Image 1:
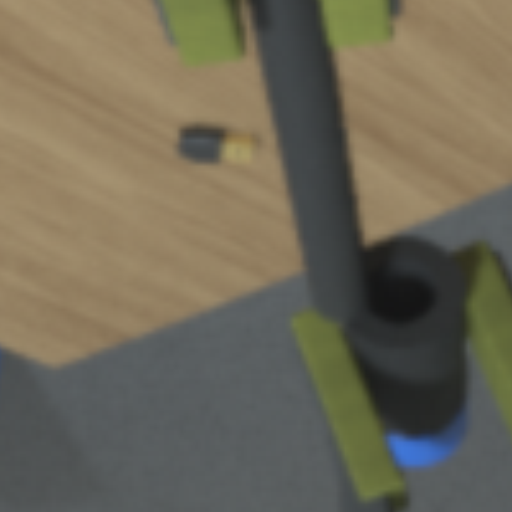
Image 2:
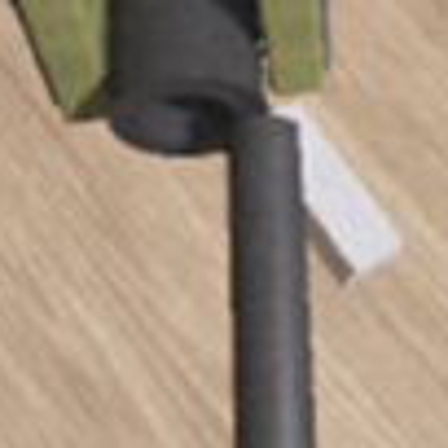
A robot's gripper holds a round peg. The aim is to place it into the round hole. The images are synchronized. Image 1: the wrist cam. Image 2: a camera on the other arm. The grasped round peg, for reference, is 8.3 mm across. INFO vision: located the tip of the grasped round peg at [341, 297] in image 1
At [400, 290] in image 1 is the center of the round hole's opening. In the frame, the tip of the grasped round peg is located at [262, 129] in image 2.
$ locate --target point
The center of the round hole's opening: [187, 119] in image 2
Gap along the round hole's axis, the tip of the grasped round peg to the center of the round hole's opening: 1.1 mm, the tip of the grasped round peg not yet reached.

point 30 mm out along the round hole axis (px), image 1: [384, 173]
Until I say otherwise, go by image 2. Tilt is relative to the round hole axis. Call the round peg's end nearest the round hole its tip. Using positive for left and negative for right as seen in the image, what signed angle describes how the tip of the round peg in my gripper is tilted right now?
-1.8°
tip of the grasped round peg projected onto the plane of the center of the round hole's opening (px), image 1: [342, 300]
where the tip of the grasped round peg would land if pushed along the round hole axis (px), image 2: [261, 120]
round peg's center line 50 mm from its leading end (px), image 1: [291, 30]
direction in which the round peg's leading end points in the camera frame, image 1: [0.16, 0.74, 0.66]
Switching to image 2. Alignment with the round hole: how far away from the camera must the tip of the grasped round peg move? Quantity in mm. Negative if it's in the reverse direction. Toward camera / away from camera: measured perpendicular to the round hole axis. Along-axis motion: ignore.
-1
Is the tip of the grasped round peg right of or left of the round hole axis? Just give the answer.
right
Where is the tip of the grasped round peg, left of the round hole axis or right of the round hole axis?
right
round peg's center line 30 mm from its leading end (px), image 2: [273, 407]
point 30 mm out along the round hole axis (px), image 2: [199, 390]
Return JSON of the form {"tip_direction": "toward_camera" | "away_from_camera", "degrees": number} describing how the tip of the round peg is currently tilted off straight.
{"tip_direction": "toward_camera", "degrees": 7.0}
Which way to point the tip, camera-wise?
Away from the camera.
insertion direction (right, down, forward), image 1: [0.16, 0.65, 0.75]
